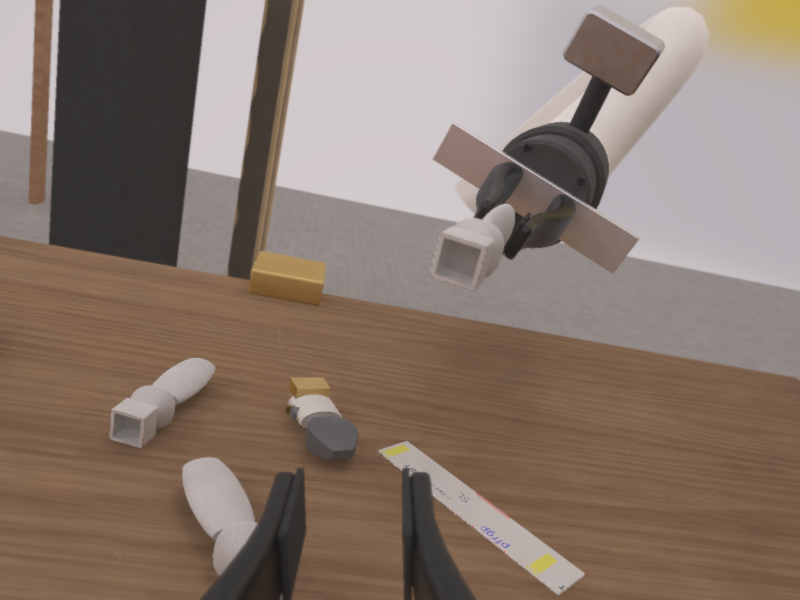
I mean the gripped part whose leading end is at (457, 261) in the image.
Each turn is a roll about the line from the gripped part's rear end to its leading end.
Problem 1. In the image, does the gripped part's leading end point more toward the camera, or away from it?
toward
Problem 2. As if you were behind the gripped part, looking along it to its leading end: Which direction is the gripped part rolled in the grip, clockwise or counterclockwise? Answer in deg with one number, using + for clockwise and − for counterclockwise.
16
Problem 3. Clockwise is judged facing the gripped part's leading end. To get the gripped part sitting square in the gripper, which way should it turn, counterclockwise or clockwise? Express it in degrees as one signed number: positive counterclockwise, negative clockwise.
-16
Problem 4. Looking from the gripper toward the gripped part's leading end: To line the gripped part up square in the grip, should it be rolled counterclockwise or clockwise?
counterclockwise
